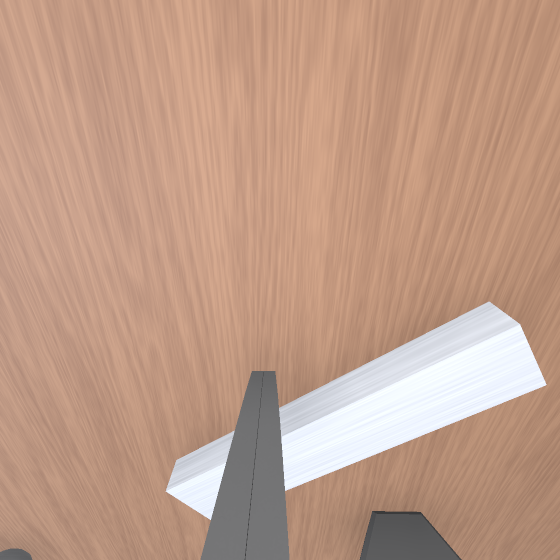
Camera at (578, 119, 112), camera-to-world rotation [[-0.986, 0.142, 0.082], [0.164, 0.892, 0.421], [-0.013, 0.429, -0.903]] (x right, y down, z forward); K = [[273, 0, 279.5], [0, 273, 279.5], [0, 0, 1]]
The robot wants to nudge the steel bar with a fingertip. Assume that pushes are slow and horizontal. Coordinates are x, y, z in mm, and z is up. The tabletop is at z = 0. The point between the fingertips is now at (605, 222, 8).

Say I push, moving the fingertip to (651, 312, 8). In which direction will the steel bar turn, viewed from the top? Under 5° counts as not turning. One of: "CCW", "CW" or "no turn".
CCW

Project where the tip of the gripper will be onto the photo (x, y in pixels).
(220, 488)

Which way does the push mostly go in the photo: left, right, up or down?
down

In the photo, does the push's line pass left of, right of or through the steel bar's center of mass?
Left of it
